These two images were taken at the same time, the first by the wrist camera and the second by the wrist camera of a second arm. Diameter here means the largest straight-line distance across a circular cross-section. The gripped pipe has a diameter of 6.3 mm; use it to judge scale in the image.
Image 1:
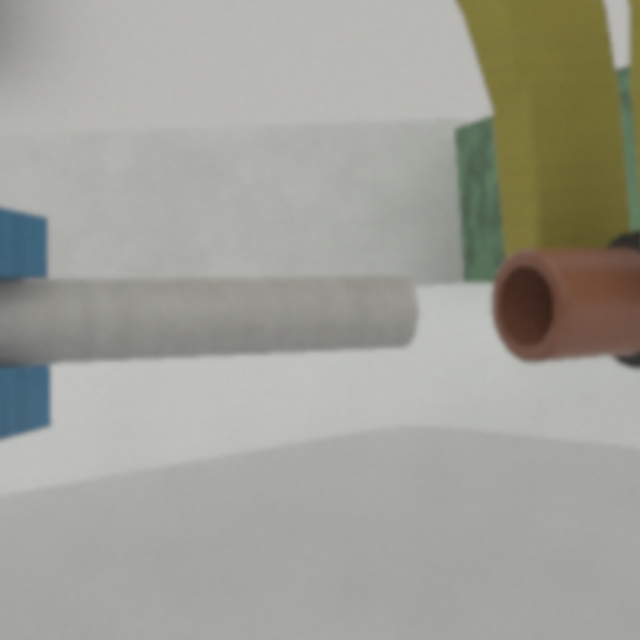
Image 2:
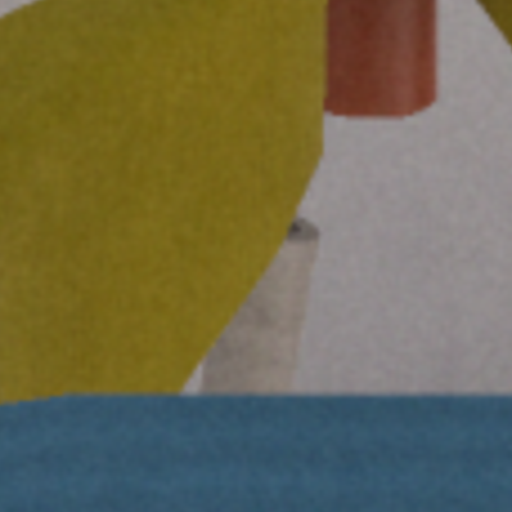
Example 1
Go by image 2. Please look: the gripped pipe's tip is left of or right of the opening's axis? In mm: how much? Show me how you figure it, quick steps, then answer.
Tip at (274, 223), opening at (362, 97)
Gap along the axis ≈ 8.8 mm
Pushed straight in, it lands at (275, 96)
Its miss has a component of 87.5 px left
Scale that way ≈ 14.93 px/mm
Offset = 87.5 / 14.93 = 5.9 mm
Answer: 5.9 mm left
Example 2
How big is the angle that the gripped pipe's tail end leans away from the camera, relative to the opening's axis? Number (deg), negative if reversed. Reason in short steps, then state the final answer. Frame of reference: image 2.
Tip at (274, 223)
10 mm back along its center line: (249, 365)
If it were straight, that would be at (273, 366)
The difference has a component of 2.7 px toward the camera
At about 6.55 px/mm, that's 2.7 / 6.55 = 0.4 mm
Its tail end leans asin(0.4 / 10) = 2° that way, so its tip points away from the camera
Answer: -2
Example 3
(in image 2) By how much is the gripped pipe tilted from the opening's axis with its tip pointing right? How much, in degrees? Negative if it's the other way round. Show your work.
Tip at (274, 223)
10 mm back along its center line: (249, 365)
If it were straight, that would be at (273, 366)
The difference has a component of 24.0 px left
At about 14.79 px/mm, that's 24.0 / 14.79 = 1.6 mm
Its tail end leans asin(1.6 / 10) = 9° that way, so its tip points right
Answer: 9
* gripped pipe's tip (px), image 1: (401, 311)
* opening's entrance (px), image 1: (525, 306)
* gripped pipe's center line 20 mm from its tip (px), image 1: (169, 318)
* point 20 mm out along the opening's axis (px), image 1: (330, 316)
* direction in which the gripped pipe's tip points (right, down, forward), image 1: [0.86, -0.01, 0.51]
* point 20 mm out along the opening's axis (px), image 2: (360, 384)
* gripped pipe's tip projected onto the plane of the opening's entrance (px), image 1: (480, 307)
